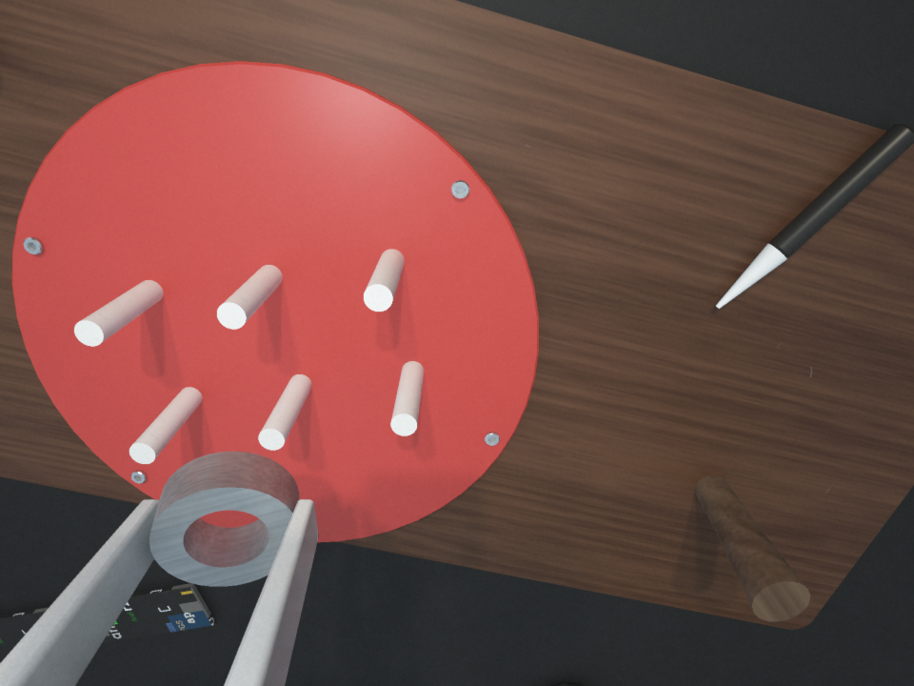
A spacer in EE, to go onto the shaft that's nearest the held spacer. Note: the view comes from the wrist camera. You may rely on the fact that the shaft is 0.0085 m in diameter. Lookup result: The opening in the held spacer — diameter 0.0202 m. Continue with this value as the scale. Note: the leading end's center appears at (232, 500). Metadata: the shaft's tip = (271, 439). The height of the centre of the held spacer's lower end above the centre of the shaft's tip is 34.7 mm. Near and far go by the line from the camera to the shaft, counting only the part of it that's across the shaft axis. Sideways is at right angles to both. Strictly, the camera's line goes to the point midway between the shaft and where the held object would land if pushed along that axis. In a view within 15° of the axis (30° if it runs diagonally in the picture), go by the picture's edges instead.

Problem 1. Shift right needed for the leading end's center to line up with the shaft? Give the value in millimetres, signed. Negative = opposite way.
2
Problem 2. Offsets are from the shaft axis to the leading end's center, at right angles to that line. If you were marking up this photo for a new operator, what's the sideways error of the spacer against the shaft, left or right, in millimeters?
Left, 2 mm
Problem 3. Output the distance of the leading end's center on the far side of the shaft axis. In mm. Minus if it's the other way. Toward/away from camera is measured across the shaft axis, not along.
-4
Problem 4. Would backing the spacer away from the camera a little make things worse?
No
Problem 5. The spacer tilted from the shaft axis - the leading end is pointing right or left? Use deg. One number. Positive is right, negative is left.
-15
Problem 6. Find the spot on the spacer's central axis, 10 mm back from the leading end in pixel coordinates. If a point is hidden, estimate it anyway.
(228, 529)
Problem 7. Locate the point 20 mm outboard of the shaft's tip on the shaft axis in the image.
(251, 478)
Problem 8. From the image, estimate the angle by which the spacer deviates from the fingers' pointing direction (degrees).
15
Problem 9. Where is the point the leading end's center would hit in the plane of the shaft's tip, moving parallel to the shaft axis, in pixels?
(271, 429)
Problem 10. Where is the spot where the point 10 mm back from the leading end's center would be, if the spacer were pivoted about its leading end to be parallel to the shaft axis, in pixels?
(217, 527)
